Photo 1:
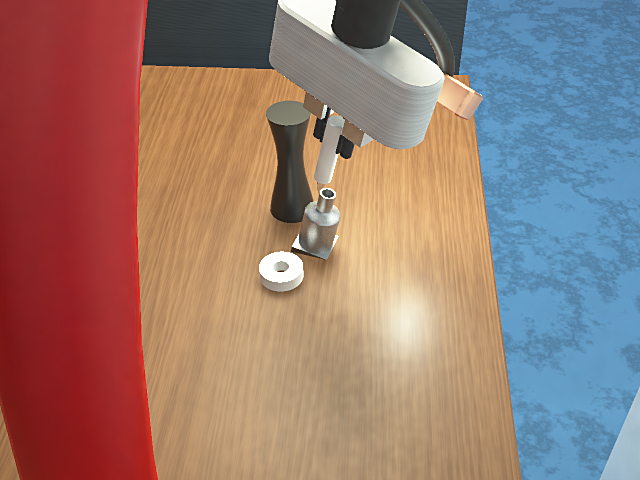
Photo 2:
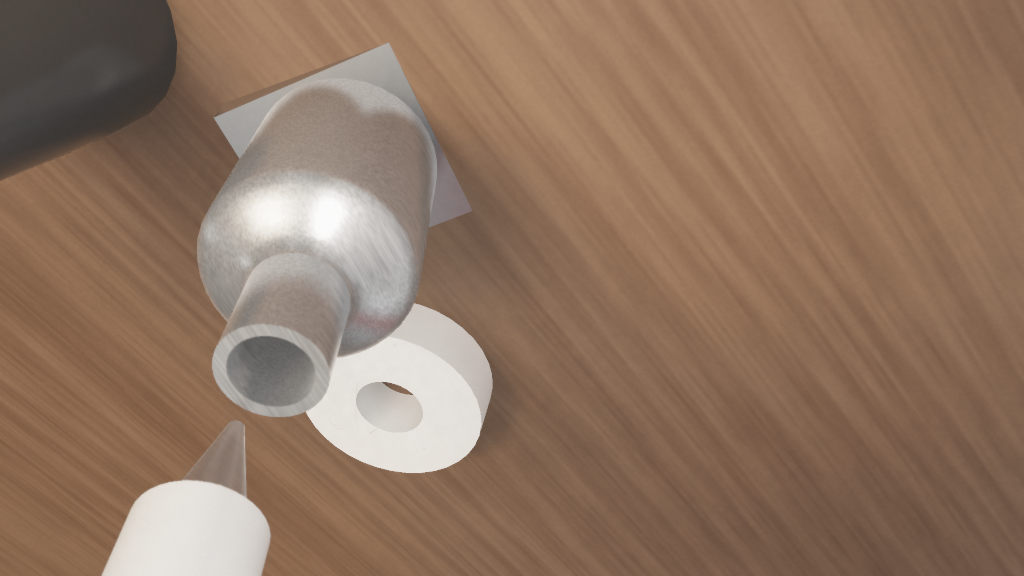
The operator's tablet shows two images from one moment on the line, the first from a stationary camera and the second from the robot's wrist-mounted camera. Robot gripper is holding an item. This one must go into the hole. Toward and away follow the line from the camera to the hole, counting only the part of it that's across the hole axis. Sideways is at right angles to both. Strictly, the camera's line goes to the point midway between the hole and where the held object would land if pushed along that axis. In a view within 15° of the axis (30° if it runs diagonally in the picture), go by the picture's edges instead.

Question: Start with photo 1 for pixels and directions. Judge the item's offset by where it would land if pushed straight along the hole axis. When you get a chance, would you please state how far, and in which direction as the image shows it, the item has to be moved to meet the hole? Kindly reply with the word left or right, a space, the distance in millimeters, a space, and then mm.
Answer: right 7.9 mm

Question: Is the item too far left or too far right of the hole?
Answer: left

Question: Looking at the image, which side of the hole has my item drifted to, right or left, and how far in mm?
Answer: Left, 7.9 mm

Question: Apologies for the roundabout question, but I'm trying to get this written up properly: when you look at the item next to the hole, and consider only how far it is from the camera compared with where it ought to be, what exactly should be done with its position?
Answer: Move it farther from the camera

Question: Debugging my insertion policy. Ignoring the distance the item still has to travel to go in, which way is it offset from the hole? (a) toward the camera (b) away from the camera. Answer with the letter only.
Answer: a

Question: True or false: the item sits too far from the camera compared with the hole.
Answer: False
